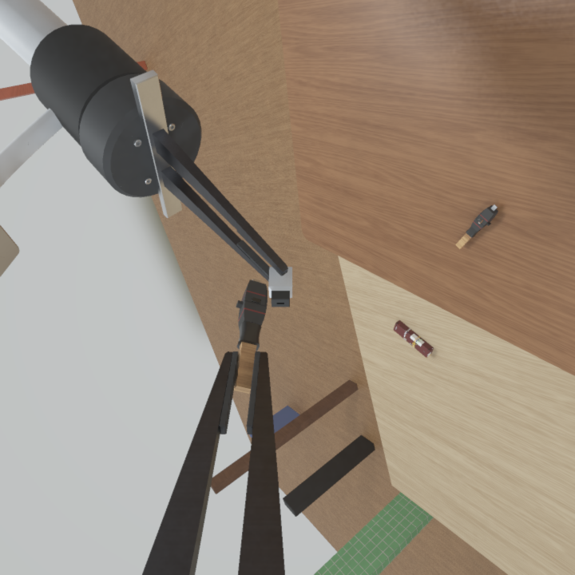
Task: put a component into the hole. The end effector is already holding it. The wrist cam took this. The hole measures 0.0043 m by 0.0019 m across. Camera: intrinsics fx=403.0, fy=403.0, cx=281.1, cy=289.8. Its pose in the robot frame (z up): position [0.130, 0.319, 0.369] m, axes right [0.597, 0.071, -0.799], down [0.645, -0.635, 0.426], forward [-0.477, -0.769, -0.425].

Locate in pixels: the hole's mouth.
(280, 303)

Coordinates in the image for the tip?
(256, 280)

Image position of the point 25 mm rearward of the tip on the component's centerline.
(251, 316)

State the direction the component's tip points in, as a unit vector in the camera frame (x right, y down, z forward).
[0.04, -0.71, 0.70]

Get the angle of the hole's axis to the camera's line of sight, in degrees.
56

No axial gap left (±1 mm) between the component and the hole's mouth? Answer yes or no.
yes

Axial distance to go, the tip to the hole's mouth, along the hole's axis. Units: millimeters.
0.4 mm

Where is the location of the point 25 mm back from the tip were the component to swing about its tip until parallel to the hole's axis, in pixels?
(253, 321)

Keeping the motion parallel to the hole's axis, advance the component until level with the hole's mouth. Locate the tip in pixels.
(256, 279)

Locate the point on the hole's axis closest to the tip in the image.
(280, 304)

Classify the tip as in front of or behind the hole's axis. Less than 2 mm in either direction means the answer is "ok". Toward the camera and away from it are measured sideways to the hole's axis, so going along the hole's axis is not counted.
in front

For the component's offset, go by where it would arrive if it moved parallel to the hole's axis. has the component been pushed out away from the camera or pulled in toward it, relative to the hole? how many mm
pulled in toward the camera, 21.5 mm

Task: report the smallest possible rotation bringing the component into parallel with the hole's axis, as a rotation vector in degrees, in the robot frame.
[5, 2, -7]

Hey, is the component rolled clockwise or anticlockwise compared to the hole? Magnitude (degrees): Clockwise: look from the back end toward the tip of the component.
Hard to tell from this view: somewhere between 46 deg clockwise and 16 deg anticlockwise. I'd look again from closer, or from another side.

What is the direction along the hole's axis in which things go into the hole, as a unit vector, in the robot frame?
[-0.79, 0.07, -0.60]

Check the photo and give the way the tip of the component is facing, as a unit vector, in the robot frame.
[-0.77, -0.09, -0.63]

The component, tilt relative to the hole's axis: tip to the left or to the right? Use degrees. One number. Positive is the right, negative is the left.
2

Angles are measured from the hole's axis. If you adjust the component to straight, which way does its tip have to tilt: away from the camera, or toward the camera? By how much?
Toward the camera, 9 degrees

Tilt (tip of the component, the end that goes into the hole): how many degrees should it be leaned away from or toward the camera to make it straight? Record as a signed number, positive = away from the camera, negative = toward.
-9°

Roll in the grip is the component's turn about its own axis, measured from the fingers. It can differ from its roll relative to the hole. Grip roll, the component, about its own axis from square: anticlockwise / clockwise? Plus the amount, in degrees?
Can't tell exactly from this view: probably between 31 deg clockwise and 31 deg anticlockwise. I'd look again from closer, or from another side.

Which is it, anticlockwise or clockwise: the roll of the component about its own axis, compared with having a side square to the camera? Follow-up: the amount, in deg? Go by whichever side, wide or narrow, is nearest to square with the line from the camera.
Can't tell exactly from this view: somewhere between 46 deg clockwise and 17 deg anticlockwise. A closer look or another angle would help.
